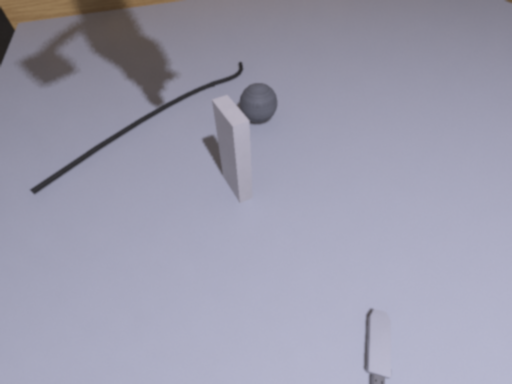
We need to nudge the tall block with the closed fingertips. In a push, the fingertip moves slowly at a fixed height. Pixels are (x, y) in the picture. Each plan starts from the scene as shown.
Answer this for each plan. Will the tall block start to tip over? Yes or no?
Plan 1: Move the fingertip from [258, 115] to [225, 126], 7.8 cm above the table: Yes
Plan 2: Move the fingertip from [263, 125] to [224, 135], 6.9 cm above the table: Yes
